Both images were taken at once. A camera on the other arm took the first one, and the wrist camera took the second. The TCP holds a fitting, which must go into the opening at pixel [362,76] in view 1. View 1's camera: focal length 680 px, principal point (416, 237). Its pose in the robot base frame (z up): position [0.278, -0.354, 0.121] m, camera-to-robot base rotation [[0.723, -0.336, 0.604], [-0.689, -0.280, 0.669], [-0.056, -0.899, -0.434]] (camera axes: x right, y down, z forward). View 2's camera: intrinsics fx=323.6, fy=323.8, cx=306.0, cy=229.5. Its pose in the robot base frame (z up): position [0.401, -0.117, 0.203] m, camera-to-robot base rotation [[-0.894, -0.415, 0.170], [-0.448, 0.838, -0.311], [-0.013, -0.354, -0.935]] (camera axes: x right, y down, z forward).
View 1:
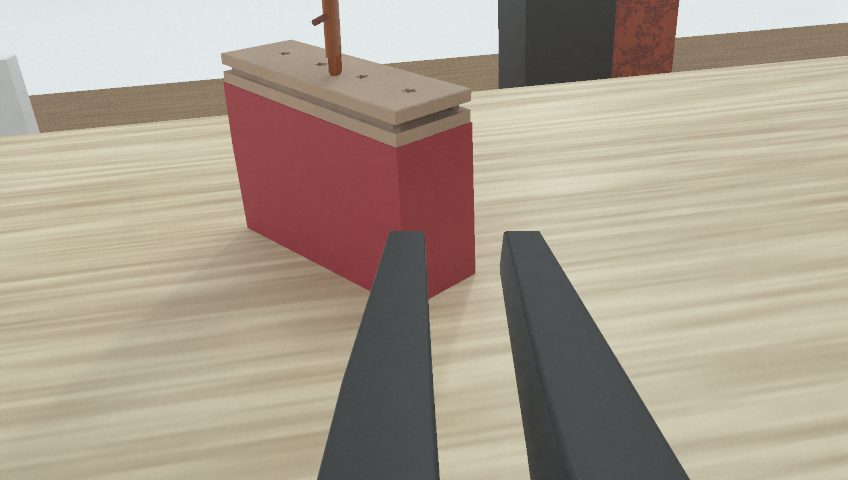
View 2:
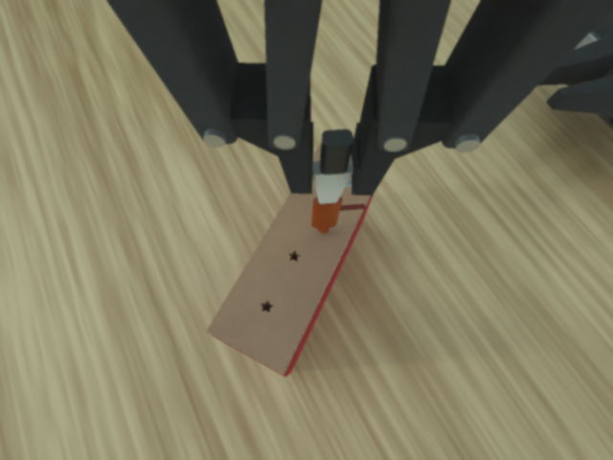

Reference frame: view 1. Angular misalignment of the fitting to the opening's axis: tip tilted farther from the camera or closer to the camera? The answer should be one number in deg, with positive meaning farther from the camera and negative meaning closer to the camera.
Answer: 0
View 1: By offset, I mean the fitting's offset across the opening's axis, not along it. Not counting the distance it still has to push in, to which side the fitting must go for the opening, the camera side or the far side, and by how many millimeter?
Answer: To the camera side, 3 mm.
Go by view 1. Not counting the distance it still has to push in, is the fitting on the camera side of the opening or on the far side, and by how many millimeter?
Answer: On the far side, 3 mm.
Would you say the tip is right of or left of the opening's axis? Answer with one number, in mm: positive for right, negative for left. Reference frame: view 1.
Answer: -9
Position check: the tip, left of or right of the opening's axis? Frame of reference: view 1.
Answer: left
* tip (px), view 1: (335, 75)
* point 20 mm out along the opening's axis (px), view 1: (359, 16)
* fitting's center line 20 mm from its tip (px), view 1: (331, 14)
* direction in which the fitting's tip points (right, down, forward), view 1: [0.01, 0.88, 0.48]
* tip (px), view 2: (322, 231)
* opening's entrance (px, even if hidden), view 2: (318, 212)
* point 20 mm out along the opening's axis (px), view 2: (321, 188)
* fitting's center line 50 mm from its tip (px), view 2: (334, 161)
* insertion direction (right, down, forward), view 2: [-0.02, 0.41, 0.91]
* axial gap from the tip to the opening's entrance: 0 mm
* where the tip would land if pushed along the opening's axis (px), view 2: (322, 231)
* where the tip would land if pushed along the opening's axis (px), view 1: (335, 75)
